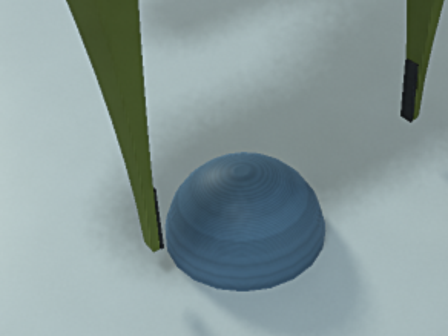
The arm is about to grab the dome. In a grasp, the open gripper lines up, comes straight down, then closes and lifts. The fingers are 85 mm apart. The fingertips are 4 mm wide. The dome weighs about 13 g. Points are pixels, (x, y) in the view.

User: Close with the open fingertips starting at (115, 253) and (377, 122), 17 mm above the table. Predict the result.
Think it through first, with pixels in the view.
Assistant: Way in: clear.
The fingers overlap it by 5 mm from their tips.
They meet a corner or a slope.
That's too steep for friction to hold.
Answer: It slips out of the fingers as they lift.
